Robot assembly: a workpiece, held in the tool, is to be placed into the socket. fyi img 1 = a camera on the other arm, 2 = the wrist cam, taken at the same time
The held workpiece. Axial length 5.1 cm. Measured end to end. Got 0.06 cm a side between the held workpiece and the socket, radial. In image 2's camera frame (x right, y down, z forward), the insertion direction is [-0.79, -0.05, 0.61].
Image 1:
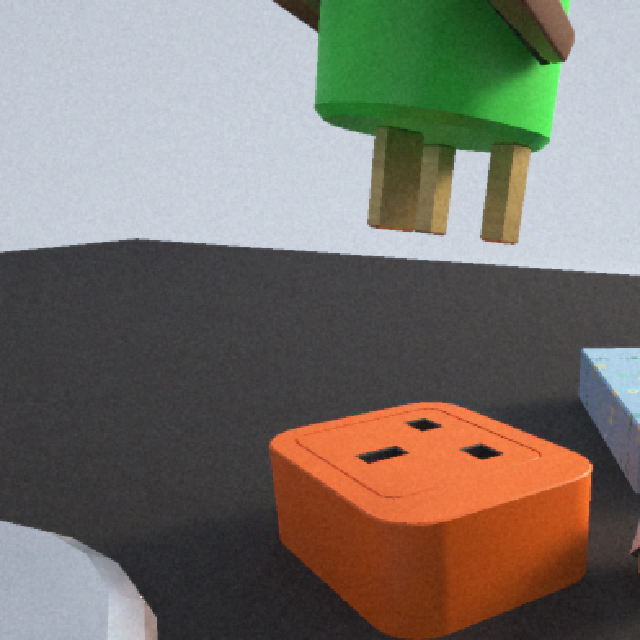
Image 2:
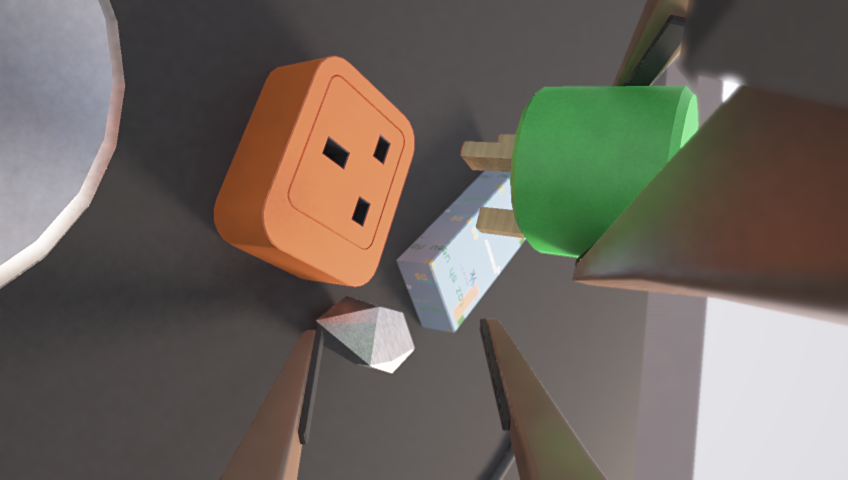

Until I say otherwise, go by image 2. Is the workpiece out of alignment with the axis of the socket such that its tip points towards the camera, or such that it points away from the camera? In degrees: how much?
8° towards
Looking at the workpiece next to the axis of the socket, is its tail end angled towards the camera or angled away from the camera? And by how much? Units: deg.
8° away
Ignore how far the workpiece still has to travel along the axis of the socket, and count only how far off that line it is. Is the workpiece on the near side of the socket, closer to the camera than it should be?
No
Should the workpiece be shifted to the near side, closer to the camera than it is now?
Yes
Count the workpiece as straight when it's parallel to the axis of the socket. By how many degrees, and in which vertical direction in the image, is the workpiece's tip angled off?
5° up
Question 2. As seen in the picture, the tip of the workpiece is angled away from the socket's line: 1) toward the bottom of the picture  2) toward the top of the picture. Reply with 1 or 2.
2
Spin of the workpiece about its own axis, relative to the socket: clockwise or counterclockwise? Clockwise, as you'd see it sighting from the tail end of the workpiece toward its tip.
Counterclockwise
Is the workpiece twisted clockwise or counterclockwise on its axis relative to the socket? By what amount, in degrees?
3° counterclockwise
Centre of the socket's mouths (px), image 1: [413, 446]
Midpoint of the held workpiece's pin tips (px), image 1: [423, 233]
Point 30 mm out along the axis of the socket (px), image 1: [407, 301]
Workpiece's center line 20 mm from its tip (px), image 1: [435, 119]
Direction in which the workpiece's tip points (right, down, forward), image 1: [-0.11, 0.94, 0.31]
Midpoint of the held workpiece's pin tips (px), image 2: [477, 168]
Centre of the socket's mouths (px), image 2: [352, 165]
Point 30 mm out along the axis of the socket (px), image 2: [431, 162]
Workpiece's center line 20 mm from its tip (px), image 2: [550, 173]
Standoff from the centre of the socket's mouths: 42.2 mm
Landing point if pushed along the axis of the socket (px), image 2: [361, 171]
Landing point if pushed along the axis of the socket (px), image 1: [430, 442]
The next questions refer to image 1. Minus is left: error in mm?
3.6 mm
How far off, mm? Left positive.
-3.6 mm
